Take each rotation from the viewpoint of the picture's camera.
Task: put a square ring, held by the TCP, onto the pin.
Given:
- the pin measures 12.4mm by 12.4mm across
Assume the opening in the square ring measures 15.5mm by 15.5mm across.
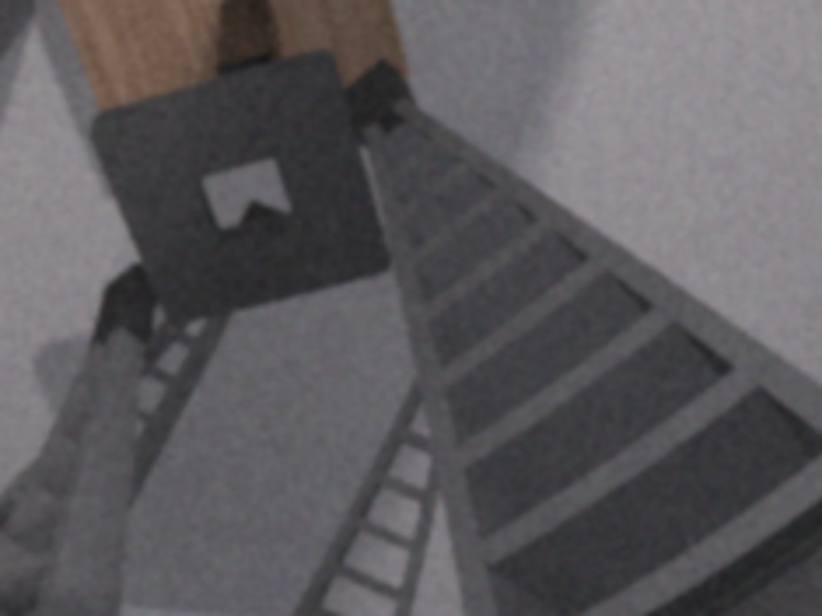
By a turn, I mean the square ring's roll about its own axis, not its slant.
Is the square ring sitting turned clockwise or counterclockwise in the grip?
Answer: Clockwise
